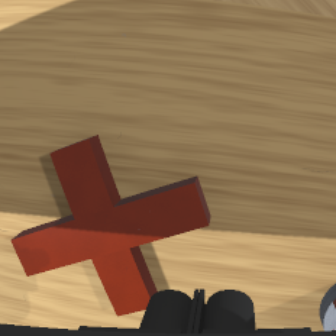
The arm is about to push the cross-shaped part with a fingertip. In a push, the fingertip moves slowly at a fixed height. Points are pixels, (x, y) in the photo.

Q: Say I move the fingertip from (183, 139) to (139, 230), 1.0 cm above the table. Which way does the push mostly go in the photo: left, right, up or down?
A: down

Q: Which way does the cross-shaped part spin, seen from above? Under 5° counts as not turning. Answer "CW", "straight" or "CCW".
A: CW
